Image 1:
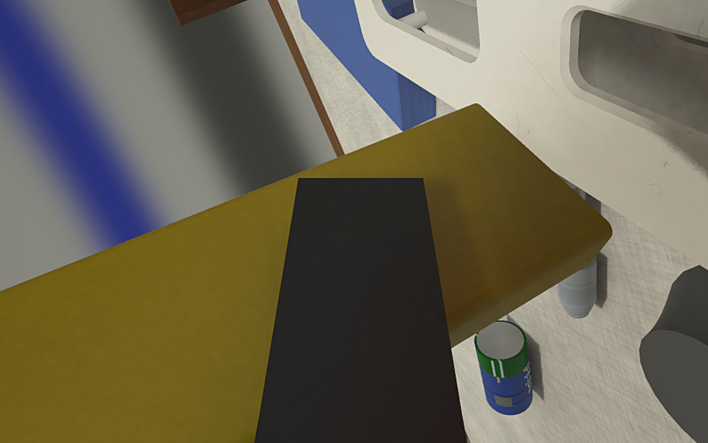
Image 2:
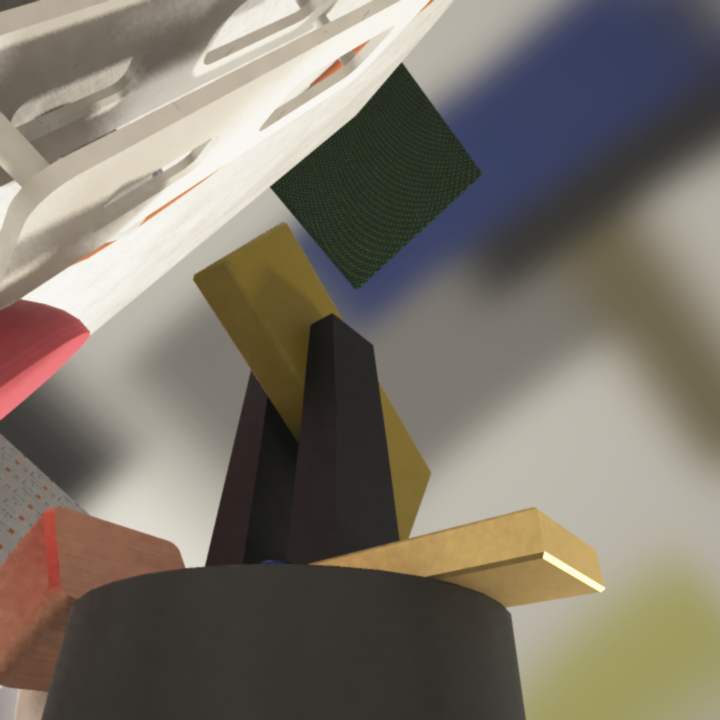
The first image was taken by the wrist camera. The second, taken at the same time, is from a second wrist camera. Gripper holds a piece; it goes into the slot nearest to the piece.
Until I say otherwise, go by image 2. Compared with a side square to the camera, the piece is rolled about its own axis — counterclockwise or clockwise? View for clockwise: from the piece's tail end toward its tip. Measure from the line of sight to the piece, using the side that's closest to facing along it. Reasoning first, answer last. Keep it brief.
Across its tip, its midline runs from (227, 254) to (256, 237)
Square to the camera, that would run from (223, 256) to (259, 236)
So it's rolled about 34° counterclockwise
=> Counterclockwise

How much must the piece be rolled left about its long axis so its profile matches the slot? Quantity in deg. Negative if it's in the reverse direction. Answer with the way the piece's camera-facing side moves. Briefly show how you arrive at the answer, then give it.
Across its tip, its midline runs from (227, 254) to (256, 237)
Matched to the slot, that would run from (230, 252) to (252, 240)
So it's rolled about 18° right
=> 18

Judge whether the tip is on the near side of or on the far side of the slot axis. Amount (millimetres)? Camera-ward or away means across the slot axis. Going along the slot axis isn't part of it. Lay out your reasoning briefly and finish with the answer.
Image 2: tip at (241, 246), slot at (158, 182)
Image 1: tip at (529, 179), slot at (645, 78)
Let g be the gap along the axis, d the offset away from image 2's camera, and s the offset to the right in image 2
s ≈ 4.0 mm
In image 2 it looks 18.6 mm out along the axis: 0.98 g + 0.19 d = 18.6
In image 1 it looks 5.3 mm across the axis (down is positive): -1.0 d - 0.07 s = 5.3
Solving: g = 20.1 mm, d = -5.6 mm
=> 5.6 mm to the near side

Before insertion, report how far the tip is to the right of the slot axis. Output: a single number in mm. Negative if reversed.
4.0

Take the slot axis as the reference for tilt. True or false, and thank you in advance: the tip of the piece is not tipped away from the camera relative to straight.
True

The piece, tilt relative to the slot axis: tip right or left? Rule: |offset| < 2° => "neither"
Right

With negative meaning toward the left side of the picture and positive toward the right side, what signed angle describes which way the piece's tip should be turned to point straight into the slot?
-10°
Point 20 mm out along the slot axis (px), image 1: (528, 137)
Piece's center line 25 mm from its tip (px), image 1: (381, 251)
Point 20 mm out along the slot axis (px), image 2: (227, 259)
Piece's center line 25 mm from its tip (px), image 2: (305, 351)
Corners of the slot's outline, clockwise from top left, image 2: (108, 201), (221, 133), (196, 167), (89, 235)
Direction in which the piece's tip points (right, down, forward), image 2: [-0.48, -0.83, -0.27]
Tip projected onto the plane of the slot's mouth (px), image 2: (170, 164)
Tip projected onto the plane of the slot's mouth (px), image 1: (640, 121)

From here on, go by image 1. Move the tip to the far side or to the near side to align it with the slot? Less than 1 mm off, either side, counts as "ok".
Near side

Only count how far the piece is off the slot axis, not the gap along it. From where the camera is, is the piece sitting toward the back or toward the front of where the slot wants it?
back
